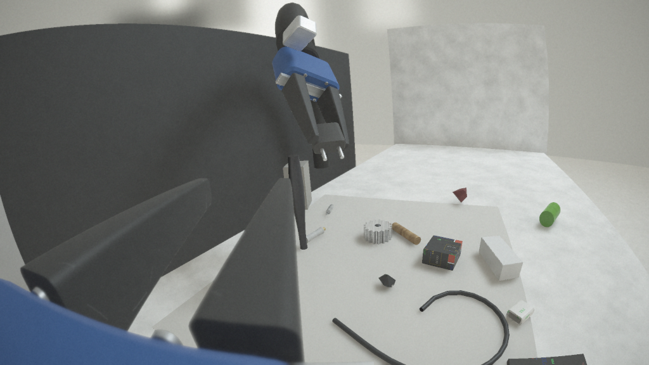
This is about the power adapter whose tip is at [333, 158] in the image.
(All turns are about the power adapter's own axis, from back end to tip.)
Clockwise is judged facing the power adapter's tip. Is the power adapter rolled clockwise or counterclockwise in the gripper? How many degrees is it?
counterclockwise, 27°

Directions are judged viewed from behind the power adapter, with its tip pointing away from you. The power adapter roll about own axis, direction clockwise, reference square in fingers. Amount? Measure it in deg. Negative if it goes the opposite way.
+27

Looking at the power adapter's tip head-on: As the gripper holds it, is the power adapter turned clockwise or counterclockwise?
counterclockwise

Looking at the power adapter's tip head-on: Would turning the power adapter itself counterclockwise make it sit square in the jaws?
no

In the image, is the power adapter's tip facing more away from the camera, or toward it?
toward
